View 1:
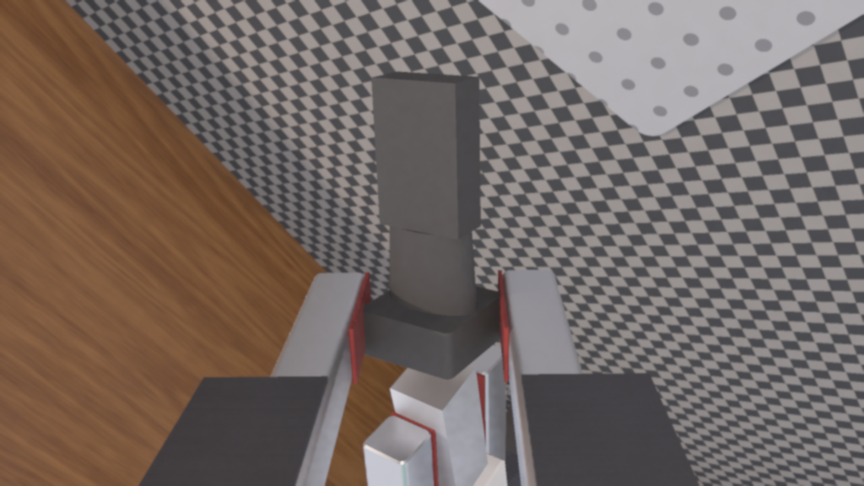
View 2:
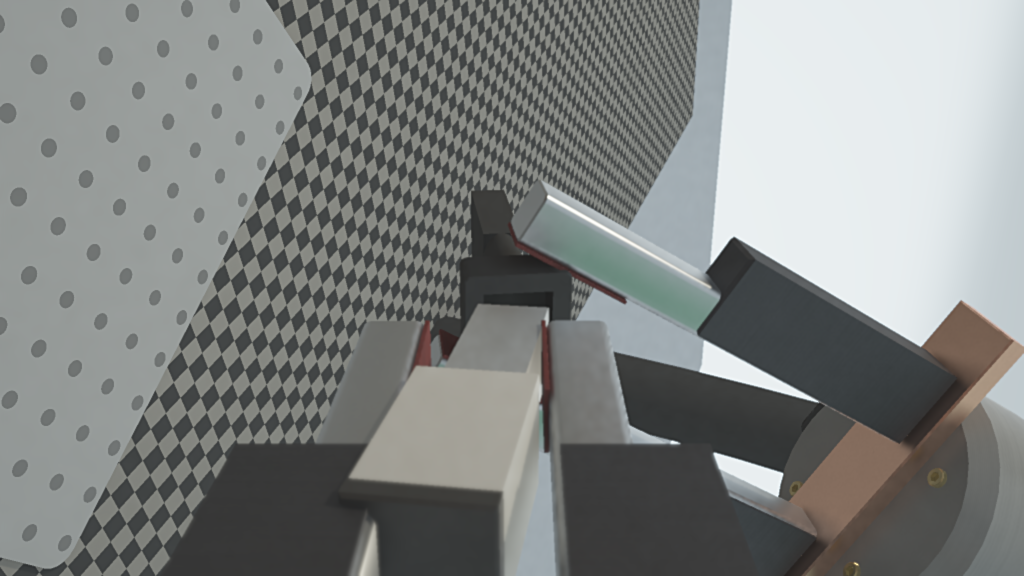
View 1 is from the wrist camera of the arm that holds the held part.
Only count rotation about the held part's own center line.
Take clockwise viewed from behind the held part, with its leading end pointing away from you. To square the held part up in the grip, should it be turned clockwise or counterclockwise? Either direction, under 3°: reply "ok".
counterclockwise

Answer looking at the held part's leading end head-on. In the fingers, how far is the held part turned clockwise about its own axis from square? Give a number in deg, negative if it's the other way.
-31

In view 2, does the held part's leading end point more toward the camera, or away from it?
toward

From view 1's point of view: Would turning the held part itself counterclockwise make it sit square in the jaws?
yes
